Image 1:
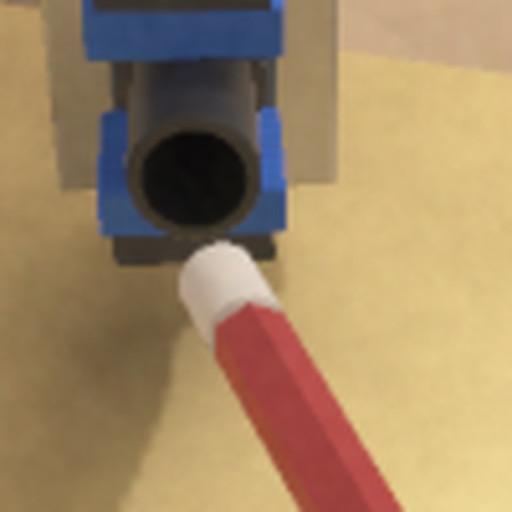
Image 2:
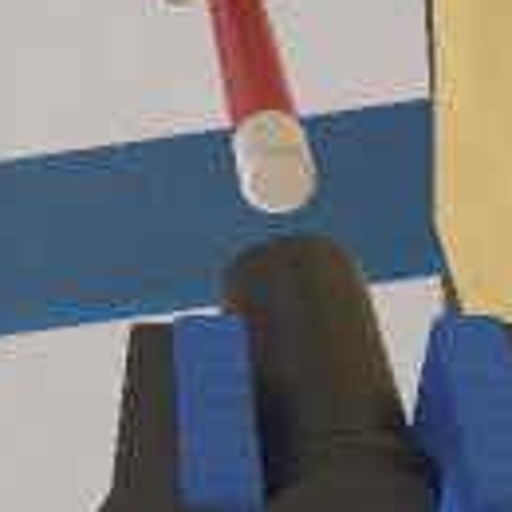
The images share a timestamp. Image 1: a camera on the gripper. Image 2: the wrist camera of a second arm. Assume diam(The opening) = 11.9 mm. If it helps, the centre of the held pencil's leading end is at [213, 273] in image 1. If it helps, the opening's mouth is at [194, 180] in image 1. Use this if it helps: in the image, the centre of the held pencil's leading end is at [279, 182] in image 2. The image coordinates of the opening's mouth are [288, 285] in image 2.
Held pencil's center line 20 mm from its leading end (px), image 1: [276, 383]
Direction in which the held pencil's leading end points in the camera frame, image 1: [-0.36, -0.67, 0.65]
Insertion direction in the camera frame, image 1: [-0.07, -0.64, 0.76]
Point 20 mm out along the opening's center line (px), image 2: [257, 155]
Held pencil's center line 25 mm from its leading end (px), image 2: [259, 97]
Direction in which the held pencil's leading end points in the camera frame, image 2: [-0.02, 0.37, -0.93]
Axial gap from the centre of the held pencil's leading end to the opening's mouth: 17 mm
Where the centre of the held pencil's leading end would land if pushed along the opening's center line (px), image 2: [308, 296]
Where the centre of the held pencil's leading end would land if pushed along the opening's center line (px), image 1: [211, 197]

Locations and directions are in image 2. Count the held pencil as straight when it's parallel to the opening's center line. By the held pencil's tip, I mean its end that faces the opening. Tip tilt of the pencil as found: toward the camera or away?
As found, the tip is tilted 18° toward the camera.

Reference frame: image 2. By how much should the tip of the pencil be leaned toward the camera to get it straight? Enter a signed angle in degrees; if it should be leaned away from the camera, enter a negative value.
-18°

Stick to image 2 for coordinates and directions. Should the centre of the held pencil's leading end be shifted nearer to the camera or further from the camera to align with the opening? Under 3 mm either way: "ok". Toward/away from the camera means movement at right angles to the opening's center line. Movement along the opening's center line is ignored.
ok

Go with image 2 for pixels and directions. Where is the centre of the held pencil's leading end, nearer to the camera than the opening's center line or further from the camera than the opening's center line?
Further

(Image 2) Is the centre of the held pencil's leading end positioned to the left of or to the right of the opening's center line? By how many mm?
Right, 2 mm

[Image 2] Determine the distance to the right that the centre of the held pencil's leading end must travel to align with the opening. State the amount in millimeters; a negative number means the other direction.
-2
